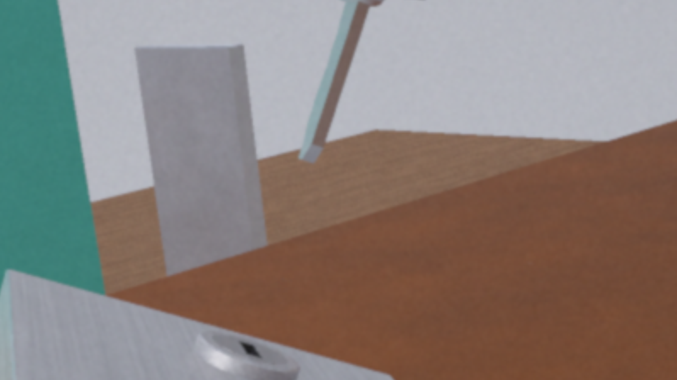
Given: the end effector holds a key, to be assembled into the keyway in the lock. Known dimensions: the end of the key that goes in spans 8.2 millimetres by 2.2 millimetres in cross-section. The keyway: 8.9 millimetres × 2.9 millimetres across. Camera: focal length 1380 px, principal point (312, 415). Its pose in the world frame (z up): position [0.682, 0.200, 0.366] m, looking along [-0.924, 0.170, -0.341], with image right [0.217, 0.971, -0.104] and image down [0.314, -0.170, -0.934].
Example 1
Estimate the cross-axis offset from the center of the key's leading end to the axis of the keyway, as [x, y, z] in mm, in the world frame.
[1.1, 0.8, -0.4]

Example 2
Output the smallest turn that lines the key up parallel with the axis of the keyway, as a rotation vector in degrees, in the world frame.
[0, 2, -1]

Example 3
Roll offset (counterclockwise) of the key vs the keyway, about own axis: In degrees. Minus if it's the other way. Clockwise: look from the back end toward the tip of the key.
0.0

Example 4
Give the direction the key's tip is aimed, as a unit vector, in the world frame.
[0.04, -0.43, -0.90]

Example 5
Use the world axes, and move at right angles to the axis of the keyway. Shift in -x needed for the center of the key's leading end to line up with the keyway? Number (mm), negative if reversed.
-1.1

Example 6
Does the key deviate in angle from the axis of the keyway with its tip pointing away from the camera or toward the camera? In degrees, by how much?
Toward, 2.3 degrees
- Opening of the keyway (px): (250, 349)
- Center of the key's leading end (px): (306, 160)
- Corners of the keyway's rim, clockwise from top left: (238, 341), (253, 345), (262, 358), (246, 354)
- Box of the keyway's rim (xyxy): [238, 341, 262, 358]
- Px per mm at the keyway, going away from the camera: 1.2
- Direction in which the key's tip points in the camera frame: [-0.32, 0.93, 0.20]
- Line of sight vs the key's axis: 88.4 degrees
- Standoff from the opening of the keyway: 34.3 mm
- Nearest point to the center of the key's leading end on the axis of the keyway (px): (312, 163)
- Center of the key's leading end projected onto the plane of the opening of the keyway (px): (244, 346)
